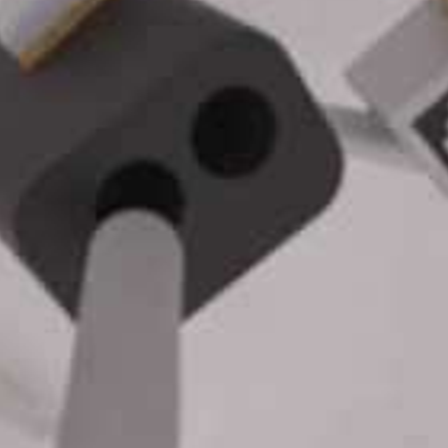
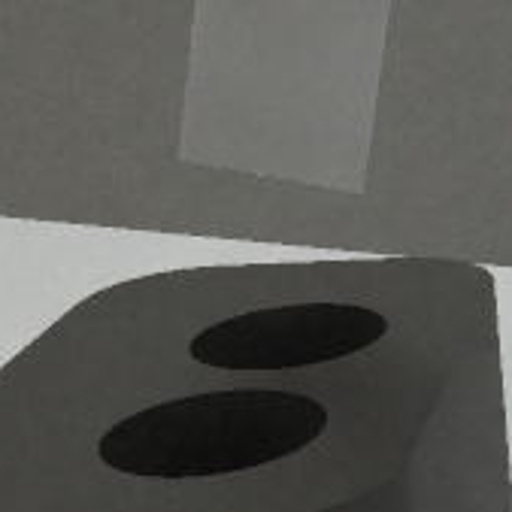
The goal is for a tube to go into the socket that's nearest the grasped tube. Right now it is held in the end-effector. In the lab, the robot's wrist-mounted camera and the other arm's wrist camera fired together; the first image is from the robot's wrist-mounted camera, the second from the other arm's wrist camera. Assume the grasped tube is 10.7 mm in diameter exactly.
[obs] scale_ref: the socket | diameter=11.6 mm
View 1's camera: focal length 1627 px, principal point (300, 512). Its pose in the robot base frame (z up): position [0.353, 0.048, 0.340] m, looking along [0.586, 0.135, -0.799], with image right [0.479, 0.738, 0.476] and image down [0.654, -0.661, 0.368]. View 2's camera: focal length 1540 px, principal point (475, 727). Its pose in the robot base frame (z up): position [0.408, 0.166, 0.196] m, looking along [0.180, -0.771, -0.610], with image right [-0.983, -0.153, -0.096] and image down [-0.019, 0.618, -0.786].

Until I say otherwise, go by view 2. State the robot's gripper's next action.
Swing the tube's tail end 16.9 deg left and 12.2 deg to the near side, pivoting on its leading end. Move the tube 4.7 mm to the near side. Then push it straight in.
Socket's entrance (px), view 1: (140, 206)
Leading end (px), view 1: (136, 255)
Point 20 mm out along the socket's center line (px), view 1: (199, 256)
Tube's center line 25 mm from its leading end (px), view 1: (129, 327)
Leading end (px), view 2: (271, 177)
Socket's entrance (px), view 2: (288, 335)
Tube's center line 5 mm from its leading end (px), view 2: (282, 85)
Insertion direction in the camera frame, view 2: [0.09, 0.84, 0.54]
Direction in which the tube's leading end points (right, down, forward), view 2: [-0.17, 0.93, 0.31]
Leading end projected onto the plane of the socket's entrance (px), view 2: (292, 310)
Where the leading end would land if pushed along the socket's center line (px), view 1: (115, 236)
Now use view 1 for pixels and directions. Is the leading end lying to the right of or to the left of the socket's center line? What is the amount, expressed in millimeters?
3.4 mm left
